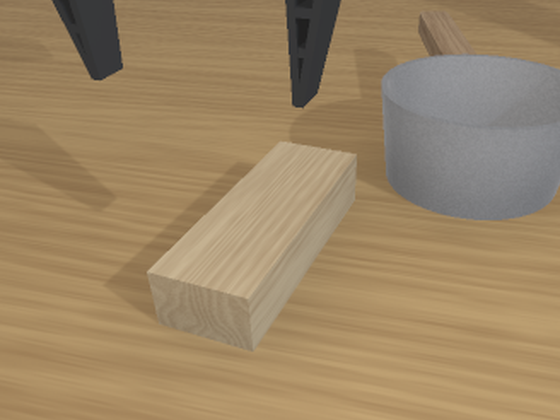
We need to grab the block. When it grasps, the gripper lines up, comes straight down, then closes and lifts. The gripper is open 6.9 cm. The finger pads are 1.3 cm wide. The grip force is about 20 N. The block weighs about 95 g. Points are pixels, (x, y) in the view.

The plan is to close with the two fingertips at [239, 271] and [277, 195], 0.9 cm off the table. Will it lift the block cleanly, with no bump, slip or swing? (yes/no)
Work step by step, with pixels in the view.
Way in: a finger hits the block at [218, 240].
Answer: no
